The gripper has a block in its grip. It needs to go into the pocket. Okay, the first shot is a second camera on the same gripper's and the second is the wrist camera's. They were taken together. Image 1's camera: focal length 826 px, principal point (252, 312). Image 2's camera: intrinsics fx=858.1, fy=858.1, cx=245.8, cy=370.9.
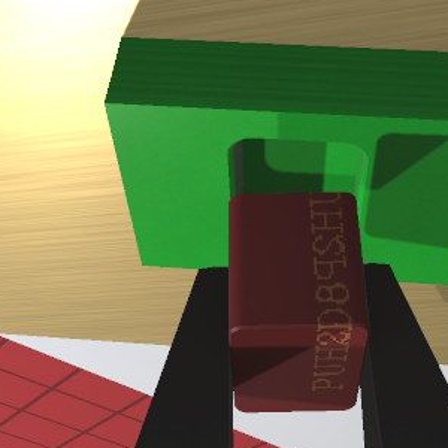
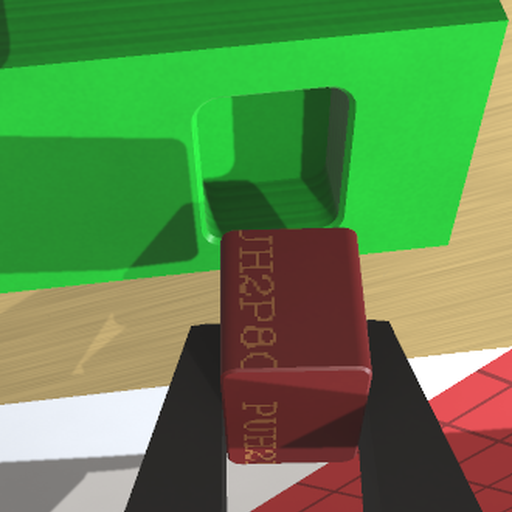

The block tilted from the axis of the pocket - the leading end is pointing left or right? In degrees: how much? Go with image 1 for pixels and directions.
Left, 6.1 degrees
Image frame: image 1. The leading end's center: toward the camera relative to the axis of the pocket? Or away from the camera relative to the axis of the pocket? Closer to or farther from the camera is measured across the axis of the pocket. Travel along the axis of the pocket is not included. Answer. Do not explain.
Toward
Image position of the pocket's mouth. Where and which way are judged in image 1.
(295, 201)
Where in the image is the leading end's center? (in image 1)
(291, 245)
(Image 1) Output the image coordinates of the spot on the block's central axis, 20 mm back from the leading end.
(296, 360)
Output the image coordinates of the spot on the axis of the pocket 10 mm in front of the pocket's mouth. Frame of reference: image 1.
(291, 248)
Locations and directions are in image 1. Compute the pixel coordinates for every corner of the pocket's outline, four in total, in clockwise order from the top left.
(231, 140), (365, 147), (350, 253), (237, 246)
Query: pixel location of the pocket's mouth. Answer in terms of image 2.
(273, 173)
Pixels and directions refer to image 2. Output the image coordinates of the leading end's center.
(287, 286)
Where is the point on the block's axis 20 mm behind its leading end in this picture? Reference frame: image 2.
(293, 407)
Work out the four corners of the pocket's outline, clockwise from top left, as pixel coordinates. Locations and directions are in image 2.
(195, 104), (352, 88), (337, 230), (208, 244)
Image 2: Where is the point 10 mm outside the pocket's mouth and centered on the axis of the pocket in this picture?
(283, 225)
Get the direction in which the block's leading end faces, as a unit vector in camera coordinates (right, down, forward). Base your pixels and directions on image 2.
[-0.01, -0.85, 0.53]
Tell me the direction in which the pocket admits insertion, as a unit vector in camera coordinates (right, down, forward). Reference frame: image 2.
[-0.12, -0.84, 0.53]
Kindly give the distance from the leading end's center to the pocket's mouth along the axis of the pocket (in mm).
14.9 mm
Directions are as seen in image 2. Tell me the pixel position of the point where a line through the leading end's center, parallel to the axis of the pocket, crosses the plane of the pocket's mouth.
(273, 209)
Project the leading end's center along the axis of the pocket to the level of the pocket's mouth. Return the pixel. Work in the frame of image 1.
(297, 171)
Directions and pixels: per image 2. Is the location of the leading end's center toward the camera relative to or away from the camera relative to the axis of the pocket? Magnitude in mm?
Away, 7.5 mm
